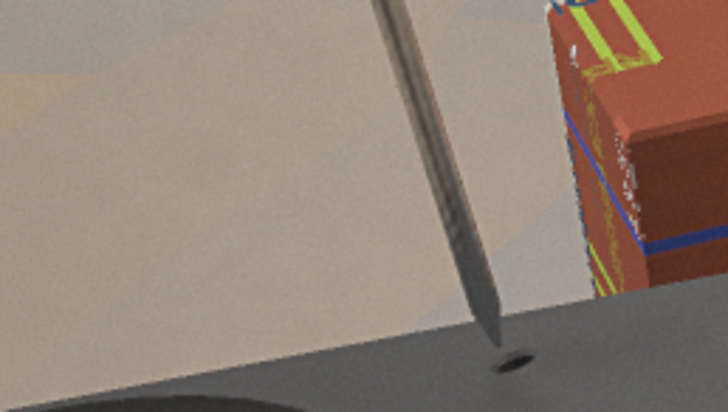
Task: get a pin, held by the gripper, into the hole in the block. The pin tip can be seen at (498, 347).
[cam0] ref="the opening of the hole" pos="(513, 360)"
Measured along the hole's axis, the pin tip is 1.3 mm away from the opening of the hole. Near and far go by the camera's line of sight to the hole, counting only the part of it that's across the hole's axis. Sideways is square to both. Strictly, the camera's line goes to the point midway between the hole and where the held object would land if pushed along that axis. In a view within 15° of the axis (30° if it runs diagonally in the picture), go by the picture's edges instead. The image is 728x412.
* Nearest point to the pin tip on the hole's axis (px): (507, 344)
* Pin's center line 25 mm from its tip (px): (389, 8)
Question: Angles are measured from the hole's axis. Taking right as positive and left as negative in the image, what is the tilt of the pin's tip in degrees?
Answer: -4.0°
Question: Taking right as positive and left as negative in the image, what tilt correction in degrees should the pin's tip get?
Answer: 4.0°
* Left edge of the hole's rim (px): (495, 368)
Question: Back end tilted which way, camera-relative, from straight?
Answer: Toward the camera.
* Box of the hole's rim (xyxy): [495, 350, 532, 370]
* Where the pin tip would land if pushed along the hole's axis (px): (505, 363)
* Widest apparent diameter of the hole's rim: 40 px
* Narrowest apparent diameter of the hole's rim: 14 px
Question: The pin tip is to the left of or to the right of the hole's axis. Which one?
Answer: Left
